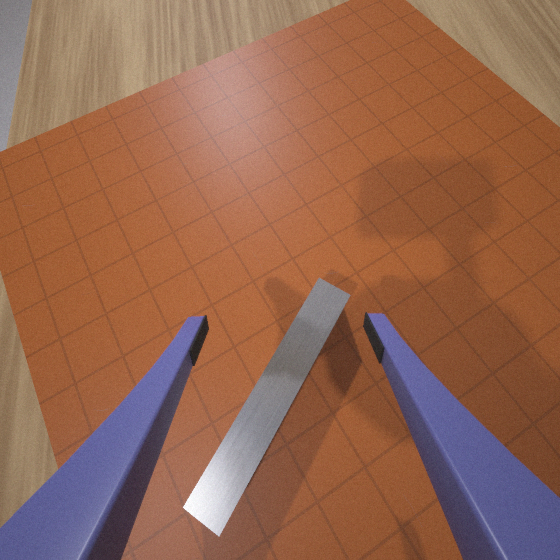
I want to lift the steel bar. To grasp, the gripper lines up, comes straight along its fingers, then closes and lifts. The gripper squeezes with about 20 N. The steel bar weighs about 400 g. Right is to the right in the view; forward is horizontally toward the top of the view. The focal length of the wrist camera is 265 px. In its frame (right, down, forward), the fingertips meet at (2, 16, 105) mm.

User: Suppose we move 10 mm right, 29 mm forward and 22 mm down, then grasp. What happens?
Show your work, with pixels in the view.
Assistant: Open fingertips: (243, 270) and (365, 268)
Their height above the table: 33 mm
Way in: clear.
Between the pads: nothing. They close 12 mm to the side of it.
Answer: The fingers miss it, and close on air.

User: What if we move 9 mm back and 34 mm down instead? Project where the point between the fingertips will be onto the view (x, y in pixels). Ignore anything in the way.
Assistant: (285, 348)
